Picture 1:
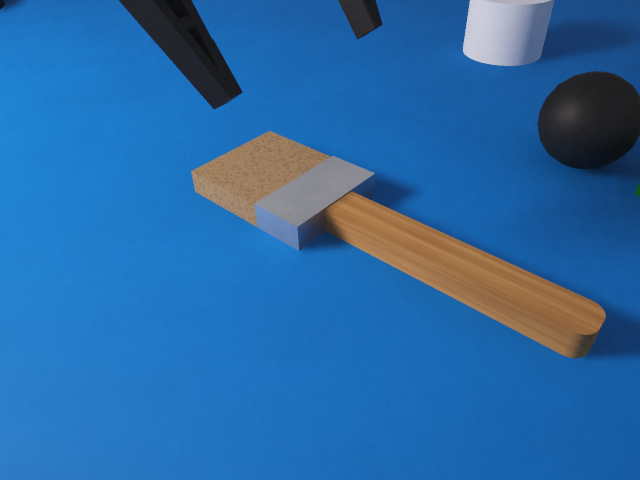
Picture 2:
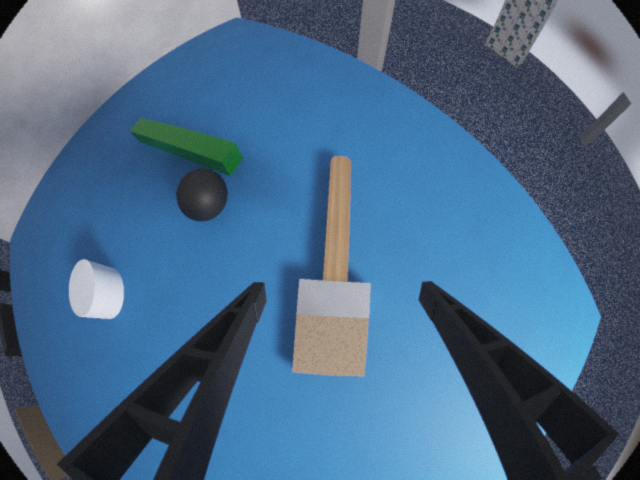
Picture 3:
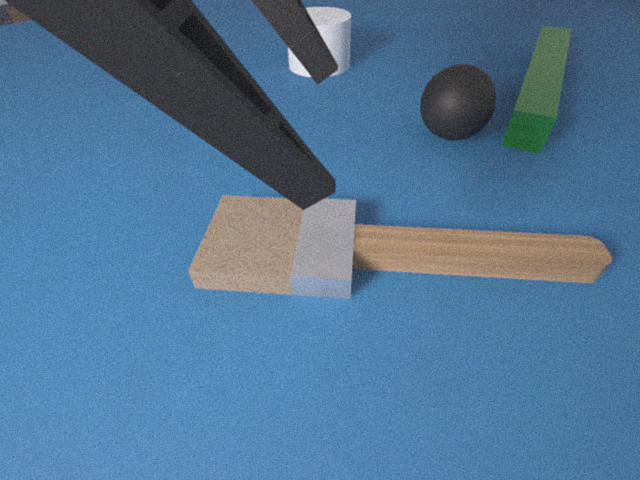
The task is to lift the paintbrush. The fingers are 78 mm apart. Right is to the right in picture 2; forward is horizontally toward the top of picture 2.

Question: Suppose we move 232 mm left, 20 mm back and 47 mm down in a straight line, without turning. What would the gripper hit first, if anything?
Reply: The plastic cylinder
